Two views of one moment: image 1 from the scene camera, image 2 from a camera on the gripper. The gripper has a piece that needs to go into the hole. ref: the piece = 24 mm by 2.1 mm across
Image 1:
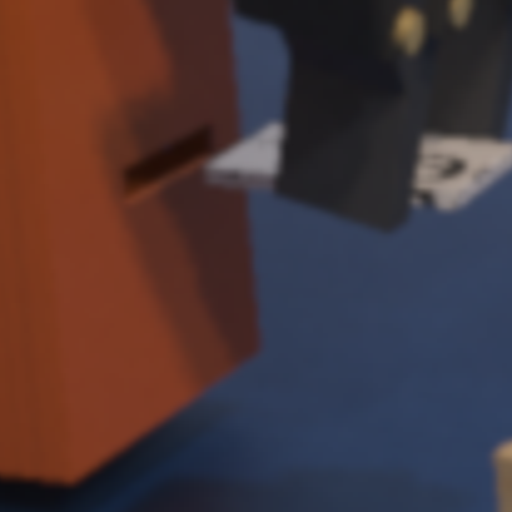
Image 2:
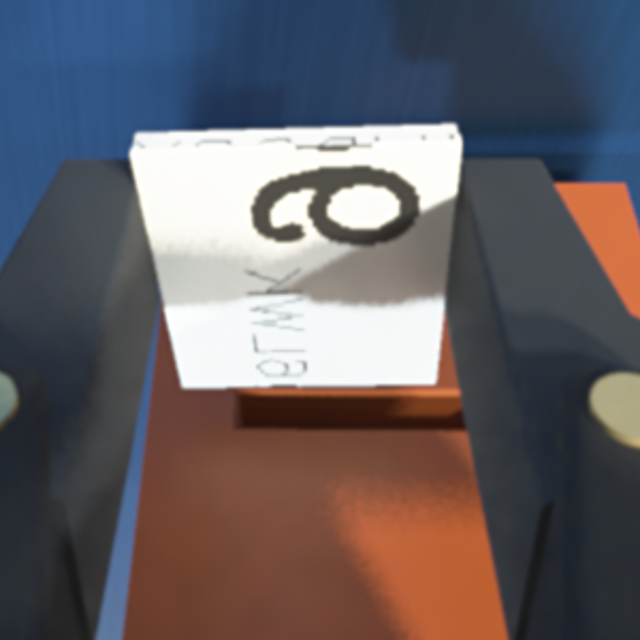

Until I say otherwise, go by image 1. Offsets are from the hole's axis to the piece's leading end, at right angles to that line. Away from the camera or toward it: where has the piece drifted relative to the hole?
Away from it
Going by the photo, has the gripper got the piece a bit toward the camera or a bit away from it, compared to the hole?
A bit away from the camera, 5.5 mm.
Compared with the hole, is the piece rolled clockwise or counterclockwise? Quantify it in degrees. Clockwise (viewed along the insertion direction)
0°
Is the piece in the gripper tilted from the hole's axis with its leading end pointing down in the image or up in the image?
up
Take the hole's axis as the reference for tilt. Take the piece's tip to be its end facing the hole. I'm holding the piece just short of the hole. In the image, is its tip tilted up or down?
Up
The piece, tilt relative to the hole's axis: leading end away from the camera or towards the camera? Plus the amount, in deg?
3° towards
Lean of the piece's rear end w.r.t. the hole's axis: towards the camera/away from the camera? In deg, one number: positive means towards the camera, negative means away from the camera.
-3
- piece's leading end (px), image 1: (240, 152)
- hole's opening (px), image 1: (170, 162)
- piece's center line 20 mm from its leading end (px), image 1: (392, 167)
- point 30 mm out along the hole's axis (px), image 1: (395, 174)
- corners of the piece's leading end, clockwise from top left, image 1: (203, 166), (274, 122), (275, 138), (204, 183)
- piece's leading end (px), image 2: (308, 376)
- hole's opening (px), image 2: (364, 409)
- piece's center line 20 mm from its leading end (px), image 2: (300, 242)
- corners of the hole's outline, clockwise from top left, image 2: (239, 392), (488, 393), (493, 427), (237, 426)
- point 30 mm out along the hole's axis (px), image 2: (383, 228)
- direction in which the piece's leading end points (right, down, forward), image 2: [0.05, 0.73, 0.69]
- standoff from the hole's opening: 7.1 mm
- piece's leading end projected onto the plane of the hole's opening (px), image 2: (307, 412)
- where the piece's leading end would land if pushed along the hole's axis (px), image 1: (189, 149)
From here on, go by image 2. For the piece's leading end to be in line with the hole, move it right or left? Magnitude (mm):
5.7 mm right
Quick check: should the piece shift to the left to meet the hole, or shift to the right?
It should shift to the right.
